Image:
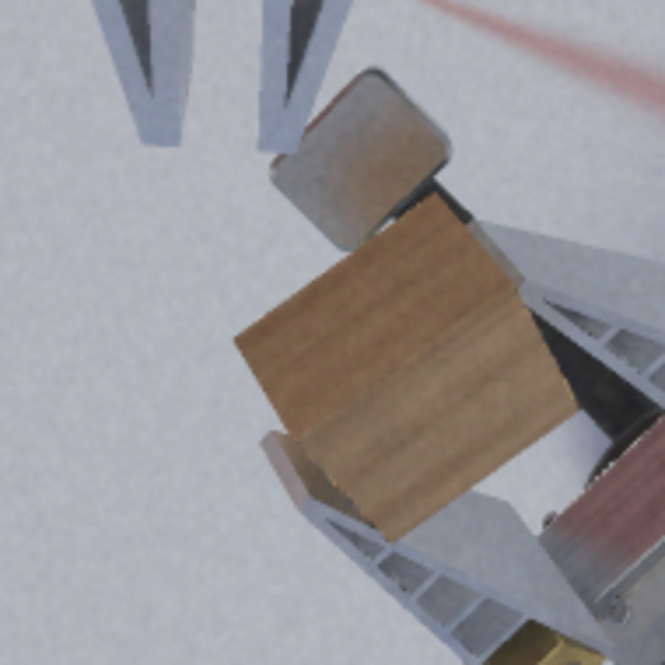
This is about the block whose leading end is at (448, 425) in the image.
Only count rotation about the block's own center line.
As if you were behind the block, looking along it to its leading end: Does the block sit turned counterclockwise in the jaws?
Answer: yes
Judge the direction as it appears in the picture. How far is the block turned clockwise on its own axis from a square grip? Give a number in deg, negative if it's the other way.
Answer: +16
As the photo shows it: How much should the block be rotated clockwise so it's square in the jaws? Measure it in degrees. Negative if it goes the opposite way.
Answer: -16
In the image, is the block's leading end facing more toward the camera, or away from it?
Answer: toward
